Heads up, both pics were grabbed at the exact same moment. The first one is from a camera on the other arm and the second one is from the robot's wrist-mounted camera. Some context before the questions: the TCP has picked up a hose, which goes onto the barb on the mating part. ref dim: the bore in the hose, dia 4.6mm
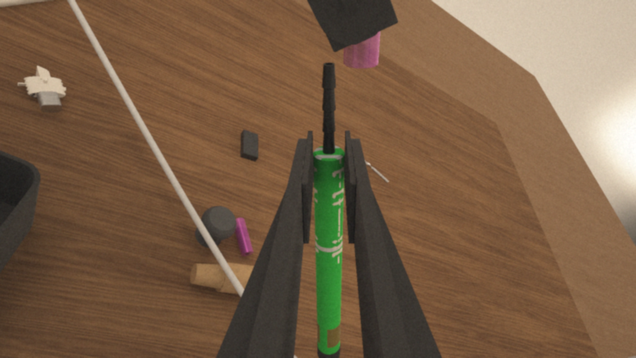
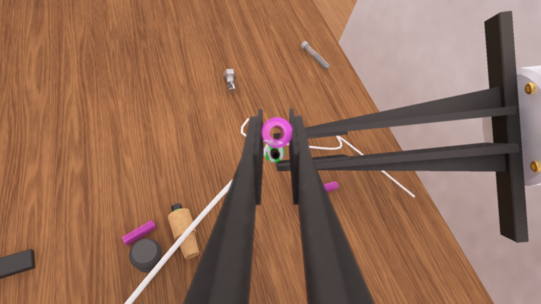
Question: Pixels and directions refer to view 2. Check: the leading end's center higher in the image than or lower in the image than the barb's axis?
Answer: Higher
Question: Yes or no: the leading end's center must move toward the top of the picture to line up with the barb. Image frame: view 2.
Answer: No
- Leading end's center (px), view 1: (360, 63)
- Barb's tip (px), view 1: (328, 64)
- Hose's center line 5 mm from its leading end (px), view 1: (361, 46)
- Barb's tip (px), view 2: (275, 155)
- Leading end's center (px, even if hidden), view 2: (274, 133)
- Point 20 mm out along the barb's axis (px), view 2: (277, 158)
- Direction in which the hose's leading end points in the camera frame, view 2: [-0.01, -0.04, 1.00]
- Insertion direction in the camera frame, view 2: [-0.01, -0.04, 1.00]
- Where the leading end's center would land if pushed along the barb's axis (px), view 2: (274, 133)
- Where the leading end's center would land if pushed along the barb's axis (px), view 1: (360, 64)
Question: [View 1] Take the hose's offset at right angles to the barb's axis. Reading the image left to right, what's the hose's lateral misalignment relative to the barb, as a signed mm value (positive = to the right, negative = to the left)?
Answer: +9.1 mm
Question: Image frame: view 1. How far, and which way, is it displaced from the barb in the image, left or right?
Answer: 9.1 mm right
